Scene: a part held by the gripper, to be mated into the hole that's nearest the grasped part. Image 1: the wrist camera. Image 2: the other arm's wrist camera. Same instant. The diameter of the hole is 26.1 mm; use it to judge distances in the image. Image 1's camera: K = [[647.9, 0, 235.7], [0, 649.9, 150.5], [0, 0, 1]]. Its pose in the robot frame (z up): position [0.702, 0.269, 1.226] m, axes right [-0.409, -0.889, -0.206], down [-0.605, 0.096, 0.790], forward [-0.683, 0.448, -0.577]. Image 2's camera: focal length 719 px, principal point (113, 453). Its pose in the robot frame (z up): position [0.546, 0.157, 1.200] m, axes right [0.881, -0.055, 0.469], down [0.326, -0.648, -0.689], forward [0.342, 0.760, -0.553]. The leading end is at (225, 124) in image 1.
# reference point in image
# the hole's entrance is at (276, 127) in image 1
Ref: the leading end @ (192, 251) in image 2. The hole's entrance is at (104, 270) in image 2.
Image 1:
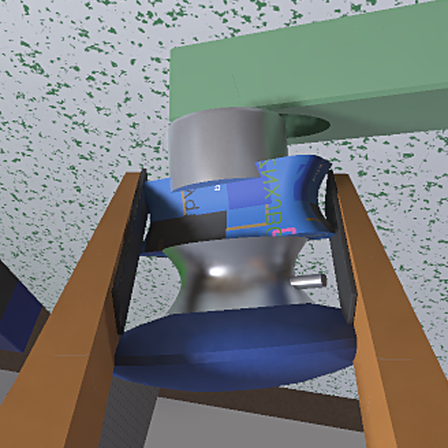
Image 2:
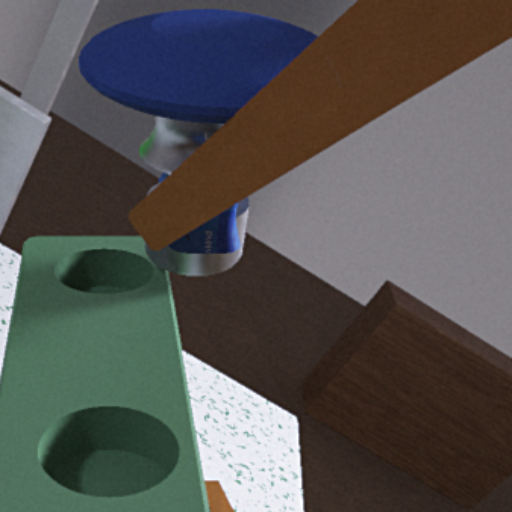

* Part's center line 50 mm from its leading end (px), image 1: (244, 369)
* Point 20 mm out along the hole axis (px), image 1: (278, 208)
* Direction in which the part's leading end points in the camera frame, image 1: [-0.08, -0.97, 0.23]
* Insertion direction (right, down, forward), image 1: [-0.01, -0.98, 0.19]
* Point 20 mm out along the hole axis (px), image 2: (104, 194)
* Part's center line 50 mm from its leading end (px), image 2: (214, 38)
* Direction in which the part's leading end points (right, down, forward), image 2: [-0.01, 0.71, 0.71]
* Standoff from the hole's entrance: 3.9 mm
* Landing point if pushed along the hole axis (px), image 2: (191, 265)
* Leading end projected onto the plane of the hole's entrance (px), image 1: (225, 106)
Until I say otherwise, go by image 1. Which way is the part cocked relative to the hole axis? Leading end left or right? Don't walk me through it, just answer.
Left
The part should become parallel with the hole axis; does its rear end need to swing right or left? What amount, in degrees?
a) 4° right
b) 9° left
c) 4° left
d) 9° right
c
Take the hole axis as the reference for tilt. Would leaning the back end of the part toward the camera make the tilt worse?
Yes
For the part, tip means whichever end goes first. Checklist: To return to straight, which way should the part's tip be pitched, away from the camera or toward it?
The tip should be pitched 2° toward the camera.
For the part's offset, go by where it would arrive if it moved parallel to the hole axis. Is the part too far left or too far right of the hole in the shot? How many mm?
Left, 11.7 mm
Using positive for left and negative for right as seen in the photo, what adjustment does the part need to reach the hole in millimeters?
-11.7 mm
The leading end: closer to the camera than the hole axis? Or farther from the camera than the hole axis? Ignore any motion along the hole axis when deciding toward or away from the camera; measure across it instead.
Closer
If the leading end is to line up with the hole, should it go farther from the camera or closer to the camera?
Farther
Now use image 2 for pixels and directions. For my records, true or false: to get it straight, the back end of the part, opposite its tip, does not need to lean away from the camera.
False
